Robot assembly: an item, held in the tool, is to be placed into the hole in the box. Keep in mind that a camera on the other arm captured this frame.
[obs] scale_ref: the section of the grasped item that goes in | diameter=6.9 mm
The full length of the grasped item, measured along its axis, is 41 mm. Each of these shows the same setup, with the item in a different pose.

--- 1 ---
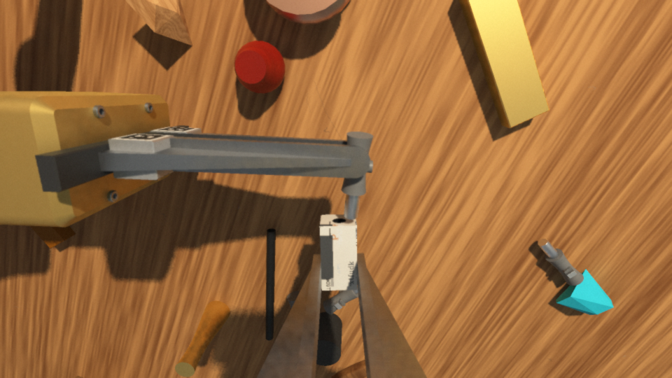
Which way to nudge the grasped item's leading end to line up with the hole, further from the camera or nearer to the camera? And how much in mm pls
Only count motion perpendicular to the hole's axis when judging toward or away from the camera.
6.2 mm further
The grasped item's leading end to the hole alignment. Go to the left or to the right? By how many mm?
5.8 mm left
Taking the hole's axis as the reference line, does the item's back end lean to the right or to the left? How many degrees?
6° right
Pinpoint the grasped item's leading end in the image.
(350, 216)
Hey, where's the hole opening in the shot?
(339, 220)
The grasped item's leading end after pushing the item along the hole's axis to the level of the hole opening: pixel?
(350, 225)

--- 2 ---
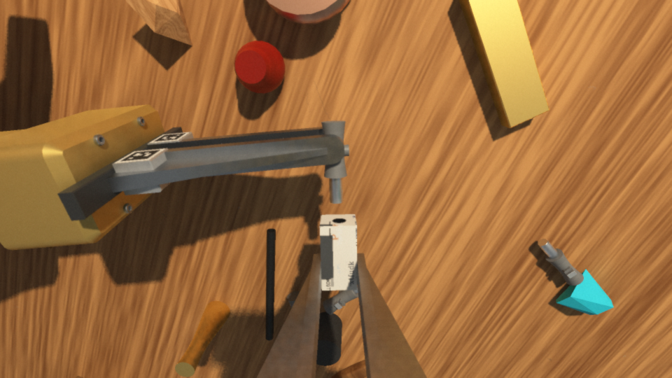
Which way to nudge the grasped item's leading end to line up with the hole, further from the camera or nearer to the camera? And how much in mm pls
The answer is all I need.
4.2 mm nearer
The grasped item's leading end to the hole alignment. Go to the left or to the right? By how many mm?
1.2 mm right
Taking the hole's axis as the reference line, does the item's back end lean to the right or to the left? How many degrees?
1° left
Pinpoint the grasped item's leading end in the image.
(336, 201)
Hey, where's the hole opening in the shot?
(339, 220)
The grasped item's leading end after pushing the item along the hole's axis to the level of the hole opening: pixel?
(336, 217)

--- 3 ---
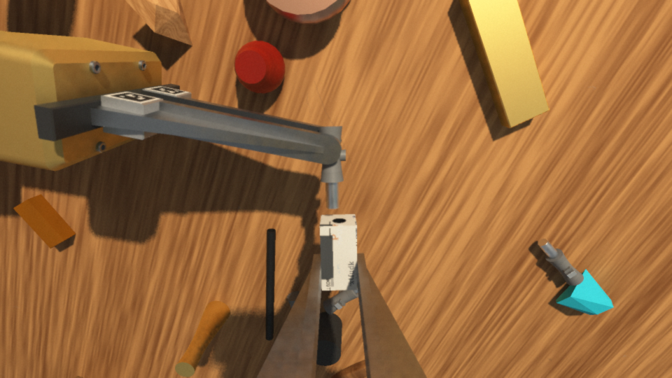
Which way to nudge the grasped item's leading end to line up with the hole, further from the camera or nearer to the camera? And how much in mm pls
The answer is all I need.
1.9 mm nearer
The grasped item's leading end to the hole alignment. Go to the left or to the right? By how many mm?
3.1 mm right
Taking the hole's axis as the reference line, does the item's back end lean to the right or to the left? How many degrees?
0°
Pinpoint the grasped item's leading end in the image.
(332, 207)
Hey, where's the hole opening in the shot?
(339, 220)
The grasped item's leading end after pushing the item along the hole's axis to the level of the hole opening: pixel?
(333, 219)

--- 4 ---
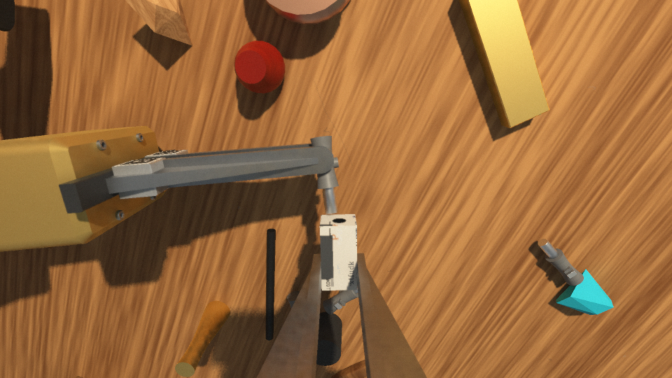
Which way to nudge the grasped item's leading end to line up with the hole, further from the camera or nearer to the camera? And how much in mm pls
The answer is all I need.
9.9 mm nearer
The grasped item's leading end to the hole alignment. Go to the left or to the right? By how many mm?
3.9 mm right
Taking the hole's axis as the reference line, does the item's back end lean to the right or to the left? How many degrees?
7° left
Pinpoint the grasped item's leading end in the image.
(331, 212)
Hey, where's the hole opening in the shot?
(339, 220)
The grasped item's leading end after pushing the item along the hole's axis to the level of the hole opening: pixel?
(331, 214)

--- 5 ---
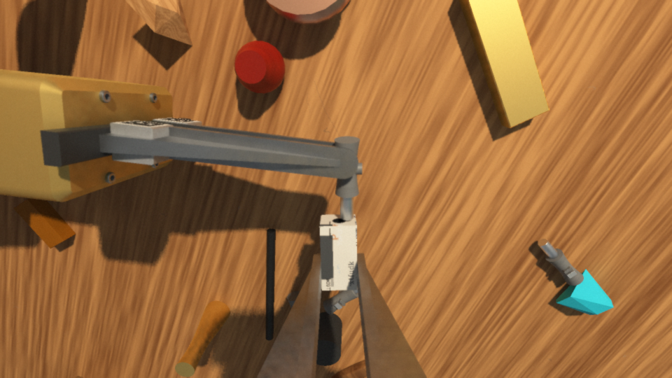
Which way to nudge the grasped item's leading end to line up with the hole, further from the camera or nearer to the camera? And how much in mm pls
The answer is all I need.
0.1 mm nearer
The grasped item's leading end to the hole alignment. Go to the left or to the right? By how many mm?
4.0 mm left
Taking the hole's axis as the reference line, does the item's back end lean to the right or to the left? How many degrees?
0°
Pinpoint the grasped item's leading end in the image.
(347, 217)
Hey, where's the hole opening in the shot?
(339, 220)
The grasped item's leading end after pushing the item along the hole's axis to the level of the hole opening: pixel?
(347, 220)

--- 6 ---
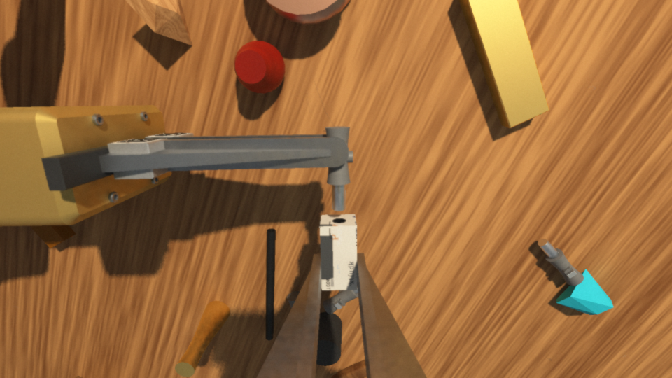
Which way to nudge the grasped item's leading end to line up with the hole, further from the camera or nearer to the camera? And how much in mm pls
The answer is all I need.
0.0 mm
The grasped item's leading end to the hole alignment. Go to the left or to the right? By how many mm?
0.0 mm
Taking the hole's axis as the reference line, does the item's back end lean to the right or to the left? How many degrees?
0°
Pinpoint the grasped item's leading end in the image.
(339, 208)
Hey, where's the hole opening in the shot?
(339, 220)
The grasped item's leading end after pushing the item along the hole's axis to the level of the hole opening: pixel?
(339, 220)

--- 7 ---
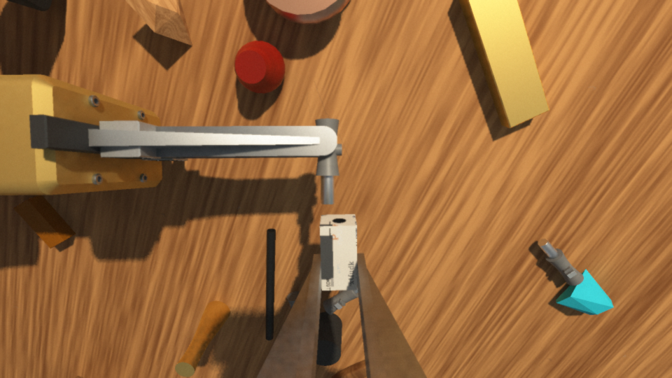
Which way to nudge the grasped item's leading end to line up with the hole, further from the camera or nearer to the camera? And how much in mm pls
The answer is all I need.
3.5 mm further
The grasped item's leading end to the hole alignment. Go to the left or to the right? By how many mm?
5.6 mm right
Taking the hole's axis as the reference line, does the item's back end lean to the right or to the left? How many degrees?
1° right
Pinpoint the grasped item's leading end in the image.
(327, 203)
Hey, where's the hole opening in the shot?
(339, 220)
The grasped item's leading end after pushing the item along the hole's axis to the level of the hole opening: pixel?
(328, 223)

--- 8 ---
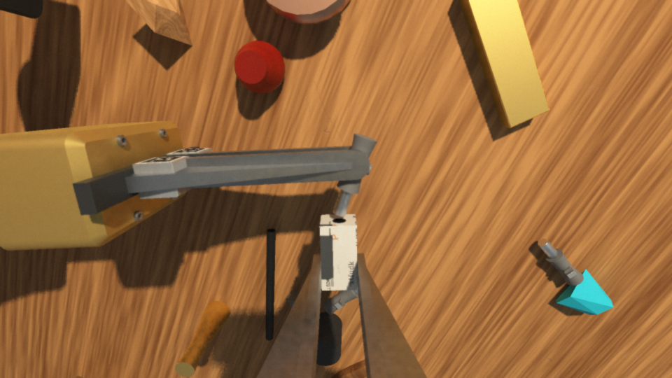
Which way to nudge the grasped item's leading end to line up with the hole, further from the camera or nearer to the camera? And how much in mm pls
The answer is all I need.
0.1 mm nearer
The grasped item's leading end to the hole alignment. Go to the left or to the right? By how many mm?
0.0 mm
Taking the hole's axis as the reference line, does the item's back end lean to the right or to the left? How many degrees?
19° right
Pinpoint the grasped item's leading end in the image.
(339, 213)
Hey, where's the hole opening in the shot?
(339, 220)
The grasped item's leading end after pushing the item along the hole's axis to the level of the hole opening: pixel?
(339, 220)
